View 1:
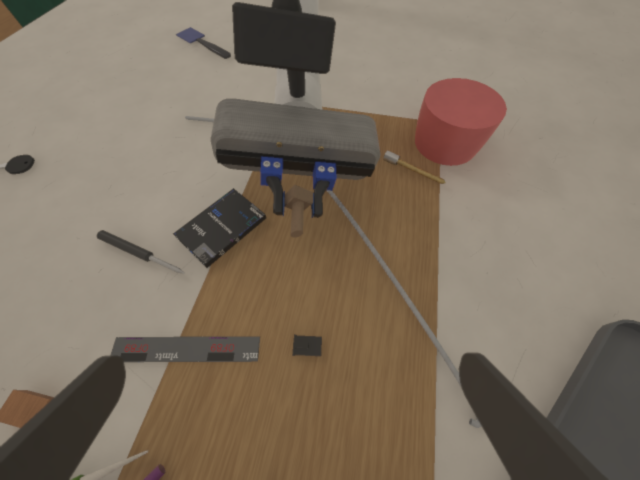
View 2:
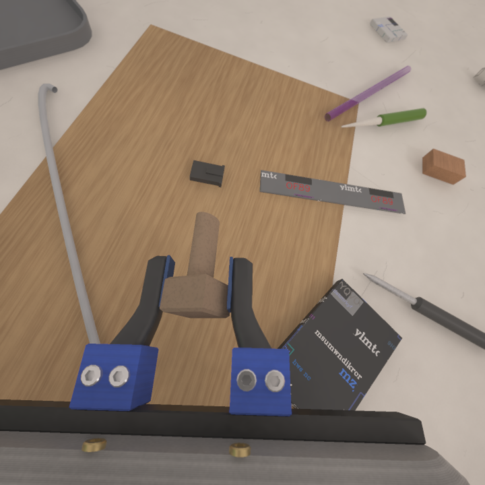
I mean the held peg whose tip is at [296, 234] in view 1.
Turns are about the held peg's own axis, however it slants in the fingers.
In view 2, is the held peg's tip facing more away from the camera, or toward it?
Away
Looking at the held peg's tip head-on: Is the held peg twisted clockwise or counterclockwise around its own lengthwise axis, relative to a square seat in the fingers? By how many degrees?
Clockwise, 25°
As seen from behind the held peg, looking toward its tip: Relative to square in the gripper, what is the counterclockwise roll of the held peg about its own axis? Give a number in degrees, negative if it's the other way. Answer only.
25
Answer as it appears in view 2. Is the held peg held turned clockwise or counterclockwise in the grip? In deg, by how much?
Counterclockwise, 25°
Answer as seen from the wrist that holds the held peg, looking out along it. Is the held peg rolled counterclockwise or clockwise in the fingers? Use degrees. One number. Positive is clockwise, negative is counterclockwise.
-25
